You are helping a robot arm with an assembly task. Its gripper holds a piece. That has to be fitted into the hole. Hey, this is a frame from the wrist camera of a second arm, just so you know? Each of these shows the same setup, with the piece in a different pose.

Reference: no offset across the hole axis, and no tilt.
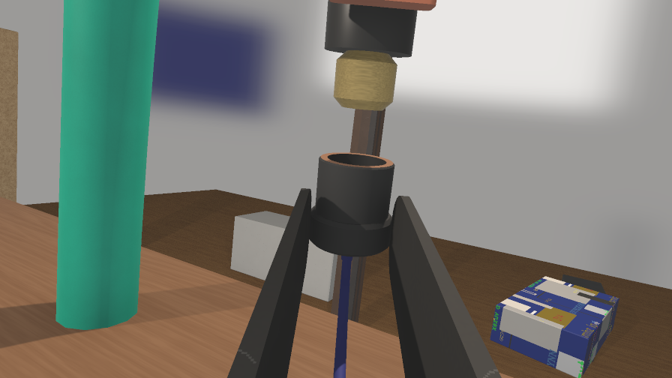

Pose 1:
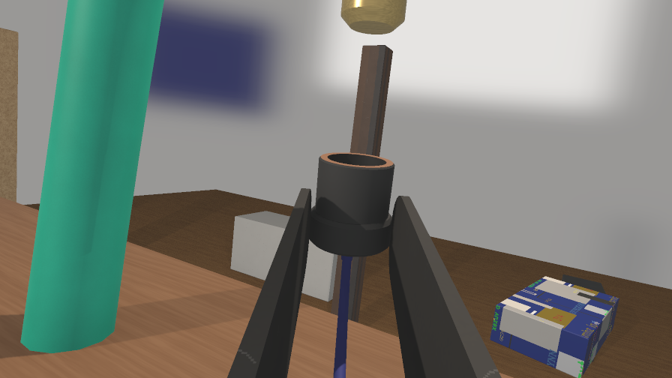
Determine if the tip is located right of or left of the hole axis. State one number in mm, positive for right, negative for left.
+0.3

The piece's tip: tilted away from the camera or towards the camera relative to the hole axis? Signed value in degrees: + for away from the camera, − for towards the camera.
-9

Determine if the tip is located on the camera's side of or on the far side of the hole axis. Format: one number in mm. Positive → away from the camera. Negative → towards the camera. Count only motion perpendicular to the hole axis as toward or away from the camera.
-2.5

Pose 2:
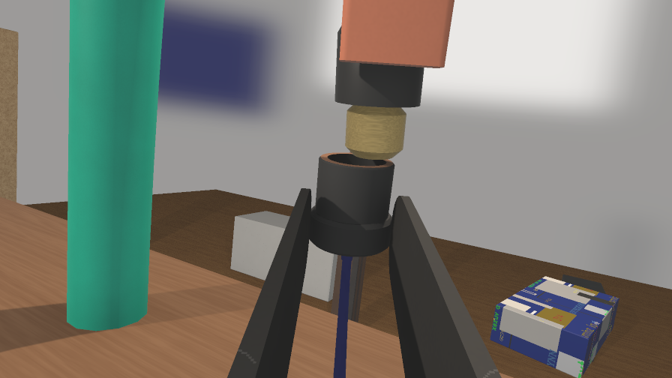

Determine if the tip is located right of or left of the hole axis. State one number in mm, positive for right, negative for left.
+4.3

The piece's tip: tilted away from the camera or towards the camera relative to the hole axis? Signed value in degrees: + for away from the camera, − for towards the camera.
+3

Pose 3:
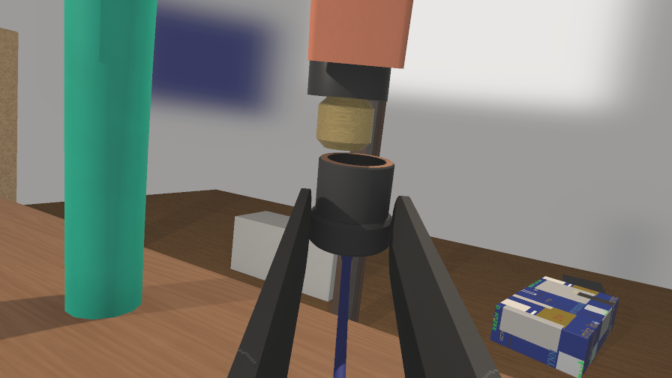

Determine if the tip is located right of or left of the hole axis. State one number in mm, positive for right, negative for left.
-4.2

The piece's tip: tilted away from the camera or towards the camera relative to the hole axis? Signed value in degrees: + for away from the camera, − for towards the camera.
-3

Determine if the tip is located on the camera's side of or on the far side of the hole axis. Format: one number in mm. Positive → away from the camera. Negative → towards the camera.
+4.8

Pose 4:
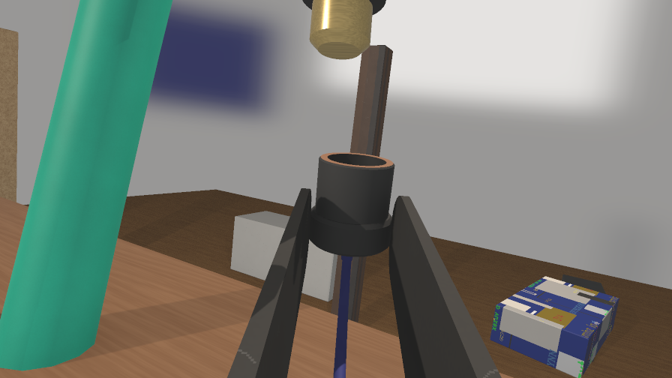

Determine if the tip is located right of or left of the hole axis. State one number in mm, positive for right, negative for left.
-7.4

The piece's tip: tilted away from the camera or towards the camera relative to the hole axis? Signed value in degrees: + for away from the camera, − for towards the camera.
-18

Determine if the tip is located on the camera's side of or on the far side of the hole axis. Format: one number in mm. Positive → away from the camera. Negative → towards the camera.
+0.5

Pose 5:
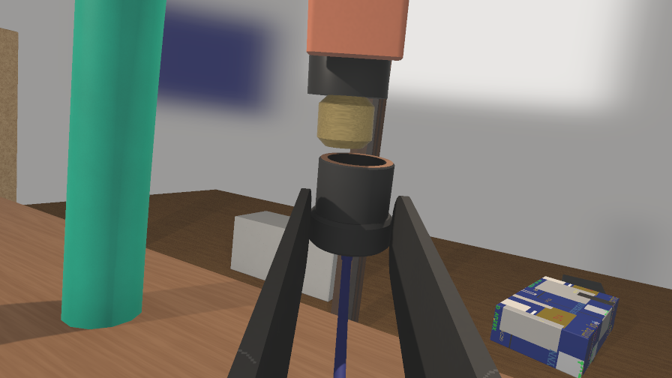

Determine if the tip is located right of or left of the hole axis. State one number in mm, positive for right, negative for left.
-4.0

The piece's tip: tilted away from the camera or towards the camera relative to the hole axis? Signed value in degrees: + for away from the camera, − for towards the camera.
-3

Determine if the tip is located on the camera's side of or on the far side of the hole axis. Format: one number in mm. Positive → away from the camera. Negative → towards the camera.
+5.1

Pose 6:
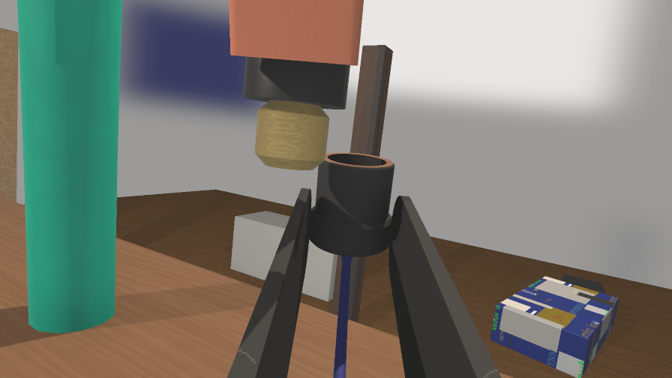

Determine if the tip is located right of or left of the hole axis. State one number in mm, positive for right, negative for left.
-16.5

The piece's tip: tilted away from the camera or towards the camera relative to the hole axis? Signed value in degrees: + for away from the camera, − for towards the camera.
-7

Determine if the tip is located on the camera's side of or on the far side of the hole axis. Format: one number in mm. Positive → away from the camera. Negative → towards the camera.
-19.8

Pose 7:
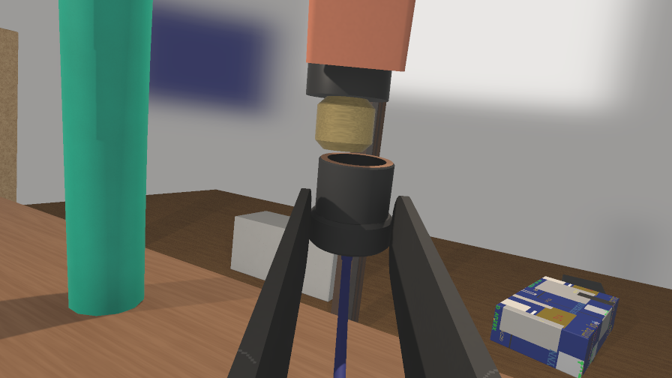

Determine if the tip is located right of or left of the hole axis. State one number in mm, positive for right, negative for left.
-4.1

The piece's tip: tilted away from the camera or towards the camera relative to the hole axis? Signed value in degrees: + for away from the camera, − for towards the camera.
-6

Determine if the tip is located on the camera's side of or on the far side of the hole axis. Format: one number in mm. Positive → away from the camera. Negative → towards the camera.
+0.5
